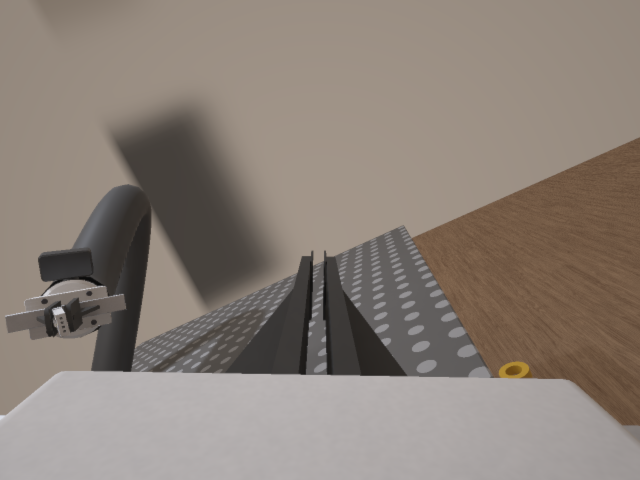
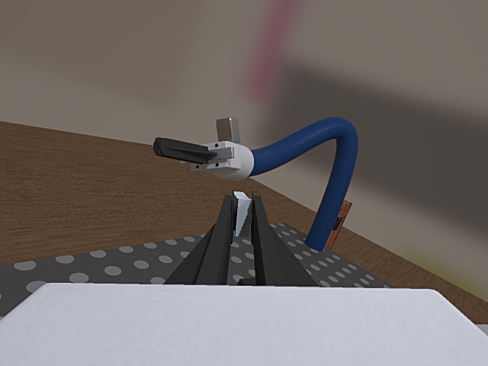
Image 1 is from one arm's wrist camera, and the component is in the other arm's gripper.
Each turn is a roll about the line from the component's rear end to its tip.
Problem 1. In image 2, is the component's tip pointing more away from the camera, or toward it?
Away
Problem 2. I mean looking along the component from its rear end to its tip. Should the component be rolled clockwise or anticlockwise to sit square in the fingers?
Anticlockwise
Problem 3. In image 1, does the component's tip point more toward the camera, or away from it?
Toward
